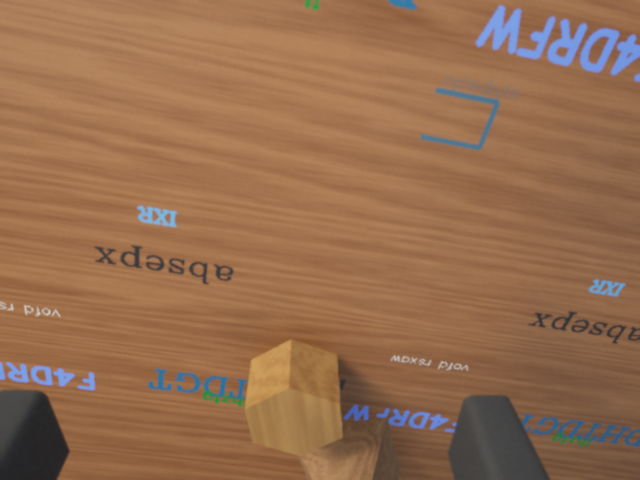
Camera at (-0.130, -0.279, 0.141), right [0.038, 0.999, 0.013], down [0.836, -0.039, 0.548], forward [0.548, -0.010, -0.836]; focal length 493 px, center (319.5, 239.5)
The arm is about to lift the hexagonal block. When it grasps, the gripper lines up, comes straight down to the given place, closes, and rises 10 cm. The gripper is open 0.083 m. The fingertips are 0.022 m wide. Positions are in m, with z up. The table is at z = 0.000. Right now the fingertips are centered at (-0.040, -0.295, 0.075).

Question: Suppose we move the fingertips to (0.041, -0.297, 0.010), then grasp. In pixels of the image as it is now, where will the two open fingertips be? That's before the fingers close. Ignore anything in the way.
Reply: (186, 412) and (388, 414)

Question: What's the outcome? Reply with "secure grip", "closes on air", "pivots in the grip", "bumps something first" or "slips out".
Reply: secure grip
